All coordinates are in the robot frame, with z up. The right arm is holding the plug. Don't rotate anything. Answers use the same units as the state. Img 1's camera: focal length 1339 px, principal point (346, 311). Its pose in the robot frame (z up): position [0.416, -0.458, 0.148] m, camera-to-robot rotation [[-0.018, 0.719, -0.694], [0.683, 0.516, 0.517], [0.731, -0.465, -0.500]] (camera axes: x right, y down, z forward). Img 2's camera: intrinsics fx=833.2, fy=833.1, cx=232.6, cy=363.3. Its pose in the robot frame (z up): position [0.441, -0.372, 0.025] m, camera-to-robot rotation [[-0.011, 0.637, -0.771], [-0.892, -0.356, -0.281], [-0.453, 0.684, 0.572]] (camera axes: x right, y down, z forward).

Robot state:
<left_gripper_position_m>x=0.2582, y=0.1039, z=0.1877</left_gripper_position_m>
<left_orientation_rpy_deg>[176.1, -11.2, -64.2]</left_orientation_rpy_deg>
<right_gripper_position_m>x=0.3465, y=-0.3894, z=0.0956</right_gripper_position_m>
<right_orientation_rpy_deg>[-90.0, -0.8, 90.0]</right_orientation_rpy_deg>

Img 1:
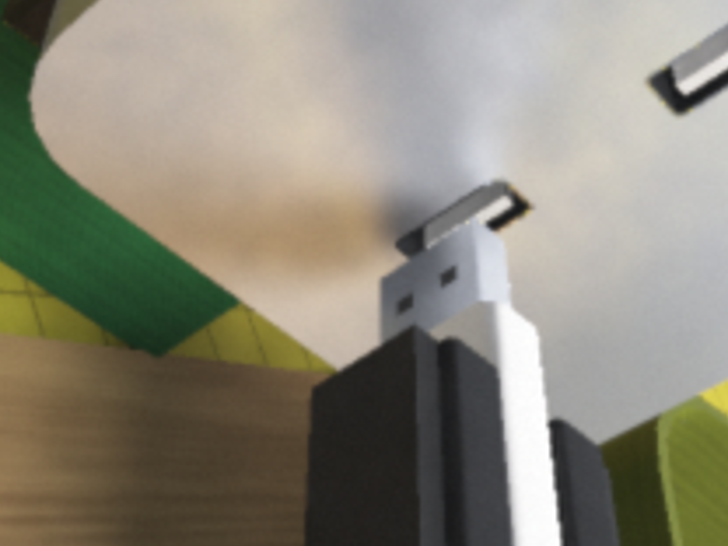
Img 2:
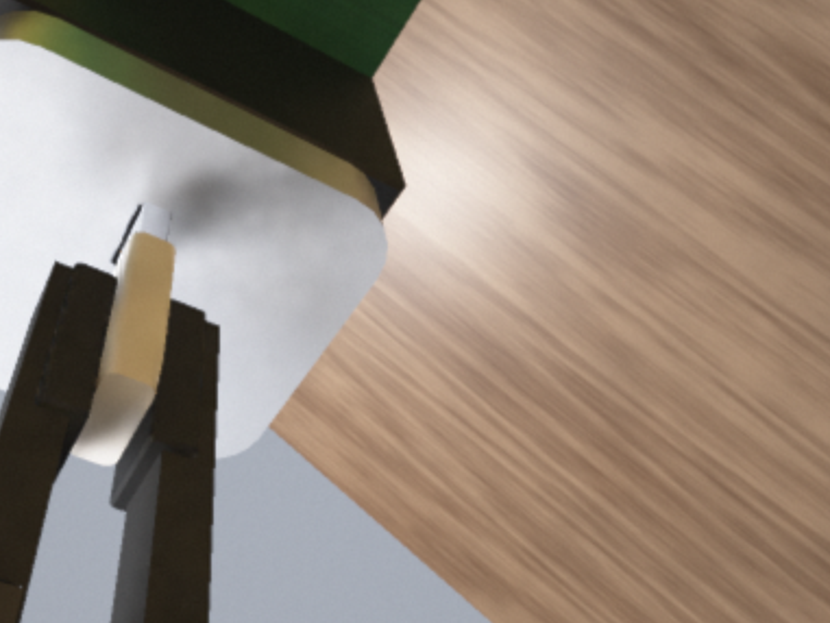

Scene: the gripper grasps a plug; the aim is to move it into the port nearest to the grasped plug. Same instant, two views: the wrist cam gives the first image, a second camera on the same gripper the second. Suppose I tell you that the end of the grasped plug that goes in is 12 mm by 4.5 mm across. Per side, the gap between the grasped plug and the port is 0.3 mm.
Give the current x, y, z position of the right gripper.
x=0.3465, y=-0.3894, z=0.0956
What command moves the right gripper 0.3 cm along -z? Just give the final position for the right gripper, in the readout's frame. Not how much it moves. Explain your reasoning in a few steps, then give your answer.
Now at x=0.3465, y=-0.3894, z=0.0956
Move by x=0.0000, y=0.0000, z=-0.0030
x: 0.3465 + 0.0000 = 0.3465
y: -0.3894 + 0.0000 = -0.3894
z: 0.0956 - 0.0030 = 0.0926
Answer: x=0.3465, y=-0.3894, z=0.0926
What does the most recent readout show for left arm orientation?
[176.1, -11.2, -64.2]
